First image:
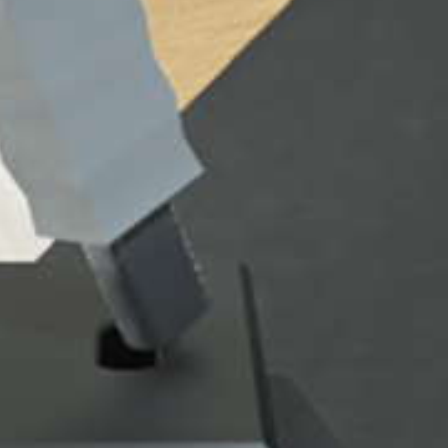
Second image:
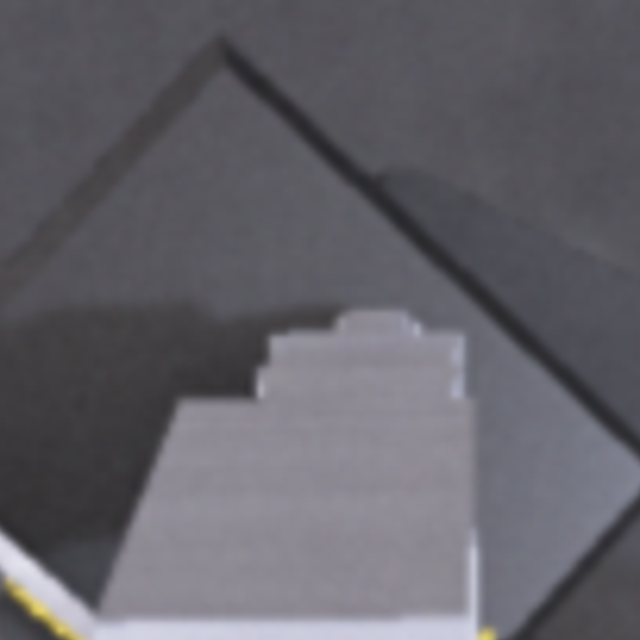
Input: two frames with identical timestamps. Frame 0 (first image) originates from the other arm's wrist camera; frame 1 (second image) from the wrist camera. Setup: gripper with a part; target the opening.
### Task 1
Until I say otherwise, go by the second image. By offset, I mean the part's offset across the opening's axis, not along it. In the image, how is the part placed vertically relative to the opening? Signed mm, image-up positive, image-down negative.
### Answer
+3.5 mm
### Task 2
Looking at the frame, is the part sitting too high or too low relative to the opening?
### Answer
Too high
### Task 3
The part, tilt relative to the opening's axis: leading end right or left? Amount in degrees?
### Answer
right, 13°
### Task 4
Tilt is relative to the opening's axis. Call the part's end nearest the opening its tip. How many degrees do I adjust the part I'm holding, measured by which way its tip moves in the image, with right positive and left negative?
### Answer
-13°
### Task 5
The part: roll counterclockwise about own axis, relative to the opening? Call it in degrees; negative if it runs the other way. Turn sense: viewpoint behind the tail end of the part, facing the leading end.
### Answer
-45
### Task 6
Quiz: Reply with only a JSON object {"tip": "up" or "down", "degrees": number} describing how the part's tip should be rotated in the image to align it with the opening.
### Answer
{"tip": "down", "degrees": 15}
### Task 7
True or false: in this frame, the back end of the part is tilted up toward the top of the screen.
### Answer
False
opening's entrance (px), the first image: (127,343)
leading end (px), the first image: (169,324)
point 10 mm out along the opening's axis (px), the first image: (125,260)
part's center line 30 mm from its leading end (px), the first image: (58,59)
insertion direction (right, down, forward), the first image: [0.00, 0.84, 0.54]
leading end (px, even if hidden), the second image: (377,382)
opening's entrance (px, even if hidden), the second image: (327,434)
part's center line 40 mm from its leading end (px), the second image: (349,585)
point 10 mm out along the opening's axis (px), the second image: (354,437)
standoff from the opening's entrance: 2.4 mm
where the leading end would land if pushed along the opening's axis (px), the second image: (370,382)
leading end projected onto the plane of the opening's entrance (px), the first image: (169,343)
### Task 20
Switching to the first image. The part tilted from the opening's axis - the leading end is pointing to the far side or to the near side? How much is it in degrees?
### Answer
far side, 1°
